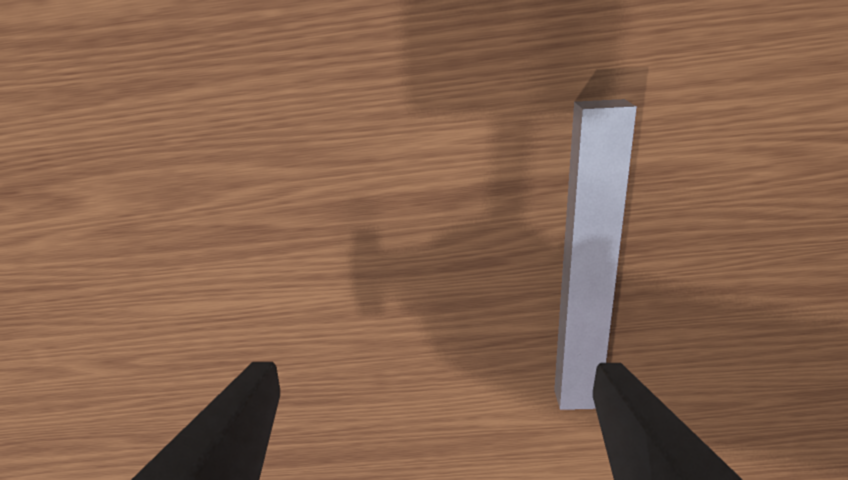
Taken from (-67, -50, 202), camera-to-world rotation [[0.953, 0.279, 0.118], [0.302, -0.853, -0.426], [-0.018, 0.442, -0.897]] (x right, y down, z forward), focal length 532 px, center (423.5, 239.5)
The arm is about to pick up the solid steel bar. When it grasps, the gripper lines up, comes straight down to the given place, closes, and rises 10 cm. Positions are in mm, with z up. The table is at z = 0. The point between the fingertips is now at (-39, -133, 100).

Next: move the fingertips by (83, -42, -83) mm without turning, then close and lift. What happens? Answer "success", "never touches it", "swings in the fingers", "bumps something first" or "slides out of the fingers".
never touches it

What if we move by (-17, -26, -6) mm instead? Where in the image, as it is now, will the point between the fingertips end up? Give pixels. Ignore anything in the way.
(346, 420)

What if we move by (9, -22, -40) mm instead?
(440, 351)

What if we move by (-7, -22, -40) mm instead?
(393, 340)

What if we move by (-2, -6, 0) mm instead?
(419, 395)

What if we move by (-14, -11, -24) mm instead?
(376, 340)

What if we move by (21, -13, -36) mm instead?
(485, 349)
